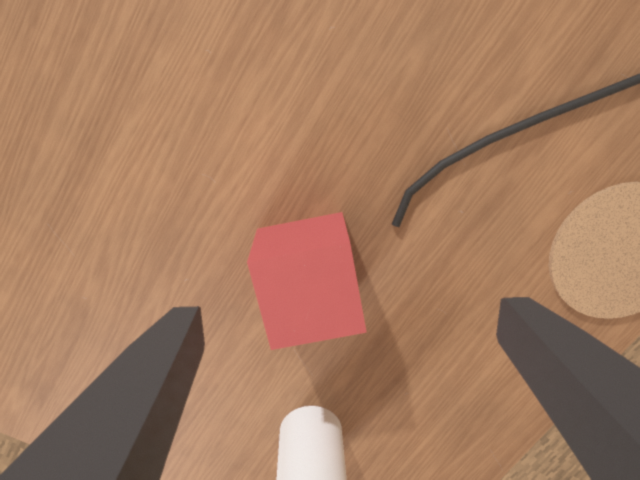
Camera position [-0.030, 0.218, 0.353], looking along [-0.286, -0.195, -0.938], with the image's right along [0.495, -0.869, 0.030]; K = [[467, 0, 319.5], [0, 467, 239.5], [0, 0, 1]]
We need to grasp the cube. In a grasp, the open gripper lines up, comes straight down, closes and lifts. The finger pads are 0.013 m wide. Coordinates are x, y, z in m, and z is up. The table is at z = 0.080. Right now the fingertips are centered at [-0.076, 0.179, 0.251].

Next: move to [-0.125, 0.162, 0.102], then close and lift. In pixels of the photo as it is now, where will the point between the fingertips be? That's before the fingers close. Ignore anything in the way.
[308, 268]

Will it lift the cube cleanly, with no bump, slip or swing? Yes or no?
Yes

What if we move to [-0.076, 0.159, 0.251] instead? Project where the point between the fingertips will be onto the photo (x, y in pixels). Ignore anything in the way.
[415, 352]

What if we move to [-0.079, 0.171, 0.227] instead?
[360, 298]

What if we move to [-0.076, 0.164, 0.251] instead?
[401, 346]

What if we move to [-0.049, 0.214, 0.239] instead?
[281, 151]

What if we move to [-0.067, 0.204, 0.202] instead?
[284, 194]

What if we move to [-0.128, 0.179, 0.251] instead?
[256, 464]

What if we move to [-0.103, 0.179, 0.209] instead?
[300, 321]

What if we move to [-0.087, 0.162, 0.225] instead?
[369, 329]
